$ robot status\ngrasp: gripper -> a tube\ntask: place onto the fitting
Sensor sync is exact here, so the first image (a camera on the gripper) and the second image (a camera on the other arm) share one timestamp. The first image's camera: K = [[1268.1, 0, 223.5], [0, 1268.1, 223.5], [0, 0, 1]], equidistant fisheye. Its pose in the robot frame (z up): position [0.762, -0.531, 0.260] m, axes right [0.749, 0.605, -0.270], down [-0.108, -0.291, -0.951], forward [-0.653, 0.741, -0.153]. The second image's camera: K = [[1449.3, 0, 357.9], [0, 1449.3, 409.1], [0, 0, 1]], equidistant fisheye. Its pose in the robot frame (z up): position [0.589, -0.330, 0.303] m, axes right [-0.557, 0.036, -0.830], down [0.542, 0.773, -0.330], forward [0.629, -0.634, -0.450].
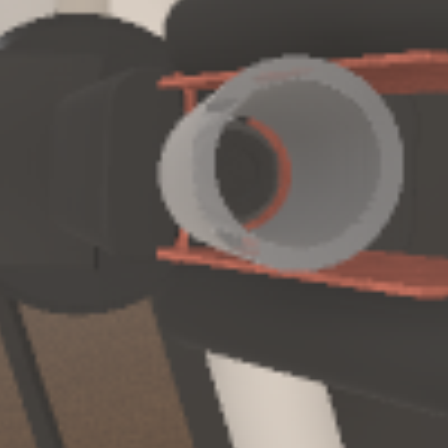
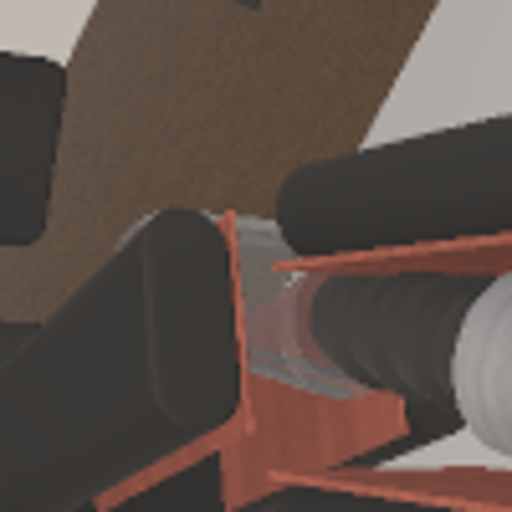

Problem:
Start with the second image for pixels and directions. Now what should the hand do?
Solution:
It's lined up and straight, so slide it straight on.
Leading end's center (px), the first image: (233, 173)
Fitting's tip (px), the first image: (233, 174)
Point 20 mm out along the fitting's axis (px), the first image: (253, 175)
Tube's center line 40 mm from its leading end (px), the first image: (292, 164)
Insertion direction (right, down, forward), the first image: [-0.09, -0.04, 1.00]
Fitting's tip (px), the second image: (354, 315)
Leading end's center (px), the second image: (351, 315)
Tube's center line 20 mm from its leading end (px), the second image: (257, 295)
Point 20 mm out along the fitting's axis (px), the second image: (263, 292)
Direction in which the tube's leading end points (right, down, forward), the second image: [0.51, 0.16, -0.84]
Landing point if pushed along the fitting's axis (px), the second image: (353, 315)
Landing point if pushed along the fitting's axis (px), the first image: (233, 173)
